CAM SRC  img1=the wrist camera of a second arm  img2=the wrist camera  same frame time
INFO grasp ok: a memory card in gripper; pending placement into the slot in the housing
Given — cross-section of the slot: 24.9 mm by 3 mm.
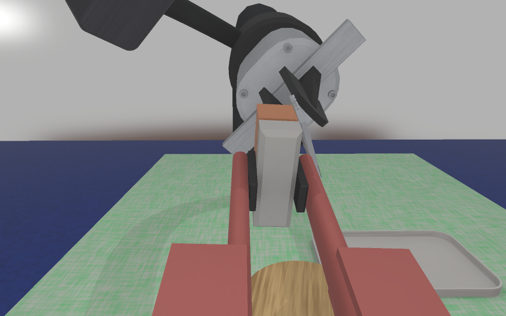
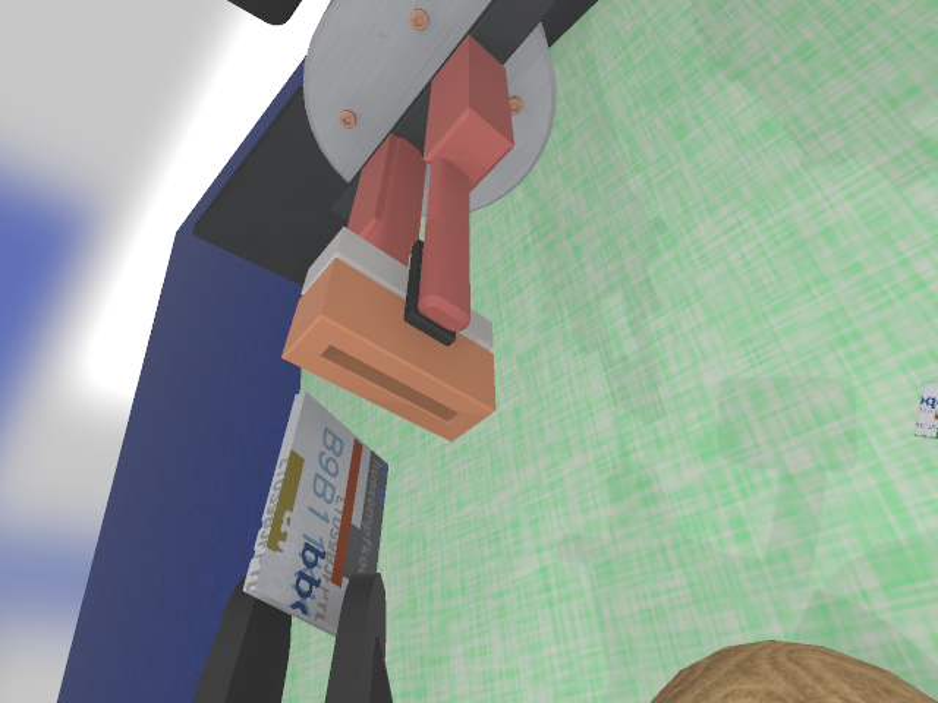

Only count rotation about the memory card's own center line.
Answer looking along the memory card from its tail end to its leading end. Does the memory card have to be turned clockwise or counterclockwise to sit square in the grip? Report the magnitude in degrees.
28° clockwise
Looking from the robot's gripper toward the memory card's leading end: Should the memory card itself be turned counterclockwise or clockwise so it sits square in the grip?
Clockwise
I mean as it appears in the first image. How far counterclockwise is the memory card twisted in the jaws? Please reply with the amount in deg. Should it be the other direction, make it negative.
-28
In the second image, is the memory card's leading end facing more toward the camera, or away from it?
Away
